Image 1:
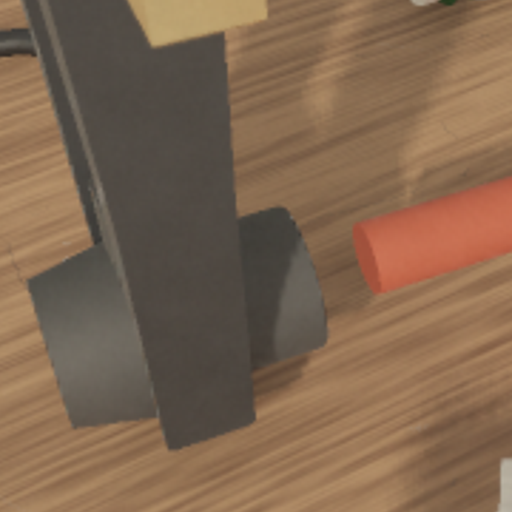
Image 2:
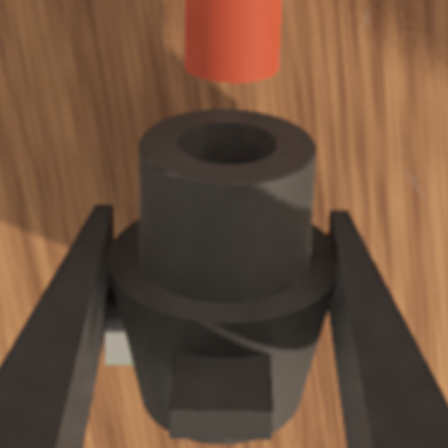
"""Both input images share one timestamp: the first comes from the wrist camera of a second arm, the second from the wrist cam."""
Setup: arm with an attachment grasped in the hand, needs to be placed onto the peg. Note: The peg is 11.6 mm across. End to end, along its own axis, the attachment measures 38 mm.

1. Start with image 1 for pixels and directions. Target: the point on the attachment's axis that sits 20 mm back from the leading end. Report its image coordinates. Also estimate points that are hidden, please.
(172, 316)
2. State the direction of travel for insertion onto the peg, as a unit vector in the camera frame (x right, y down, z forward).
[0.90, -0.28, 0.34]
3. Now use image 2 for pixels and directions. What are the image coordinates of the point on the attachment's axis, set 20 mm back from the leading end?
(224, 279)
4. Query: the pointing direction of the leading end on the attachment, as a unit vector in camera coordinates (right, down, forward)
[0.03, -0.93, -0.37]
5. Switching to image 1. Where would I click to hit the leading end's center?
(302, 276)
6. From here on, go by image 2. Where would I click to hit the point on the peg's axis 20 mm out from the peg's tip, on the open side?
(227, 209)
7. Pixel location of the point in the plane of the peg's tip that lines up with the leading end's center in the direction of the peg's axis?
(230, 66)
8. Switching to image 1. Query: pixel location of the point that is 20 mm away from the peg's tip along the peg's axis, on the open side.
(240, 298)
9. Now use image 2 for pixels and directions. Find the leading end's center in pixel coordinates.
(227, 142)
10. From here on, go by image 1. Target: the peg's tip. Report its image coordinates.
(366, 259)
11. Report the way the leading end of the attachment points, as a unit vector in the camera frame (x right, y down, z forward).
[0.90, -0.28, 0.34]
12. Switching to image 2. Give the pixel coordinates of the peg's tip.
(231, 65)
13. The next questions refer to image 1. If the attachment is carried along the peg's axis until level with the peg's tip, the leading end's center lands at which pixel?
(366, 256)
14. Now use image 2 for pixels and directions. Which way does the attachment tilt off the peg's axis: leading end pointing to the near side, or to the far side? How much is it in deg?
0 degrees
